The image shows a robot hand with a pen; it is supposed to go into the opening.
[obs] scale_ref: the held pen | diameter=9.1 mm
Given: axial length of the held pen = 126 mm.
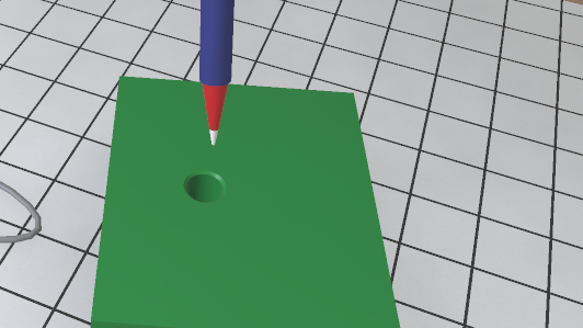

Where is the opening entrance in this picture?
(205, 186)

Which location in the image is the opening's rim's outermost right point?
(223, 189)

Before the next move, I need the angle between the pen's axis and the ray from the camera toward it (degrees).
60

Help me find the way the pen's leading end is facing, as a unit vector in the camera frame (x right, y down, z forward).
[0.03, 0.89, 0.45]

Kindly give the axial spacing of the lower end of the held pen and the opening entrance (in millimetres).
18.2

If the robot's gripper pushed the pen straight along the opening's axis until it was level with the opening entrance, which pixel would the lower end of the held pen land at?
(207, 184)

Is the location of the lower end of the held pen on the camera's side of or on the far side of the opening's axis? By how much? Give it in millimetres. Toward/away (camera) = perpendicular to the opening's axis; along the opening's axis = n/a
0.8 mm to the far side

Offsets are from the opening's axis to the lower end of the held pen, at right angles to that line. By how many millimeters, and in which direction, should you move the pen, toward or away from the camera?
0.8 mm toward the camera

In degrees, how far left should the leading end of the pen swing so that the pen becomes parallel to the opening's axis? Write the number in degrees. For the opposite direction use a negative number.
6

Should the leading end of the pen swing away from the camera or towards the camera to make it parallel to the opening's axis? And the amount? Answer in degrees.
15° away
